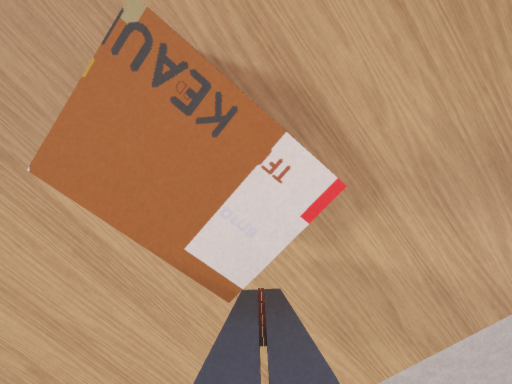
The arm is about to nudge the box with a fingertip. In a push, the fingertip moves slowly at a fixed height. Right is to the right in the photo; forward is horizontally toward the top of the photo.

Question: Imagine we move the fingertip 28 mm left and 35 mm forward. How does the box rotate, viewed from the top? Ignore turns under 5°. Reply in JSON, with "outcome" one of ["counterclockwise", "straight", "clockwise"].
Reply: {"outcome": "clockwise"}
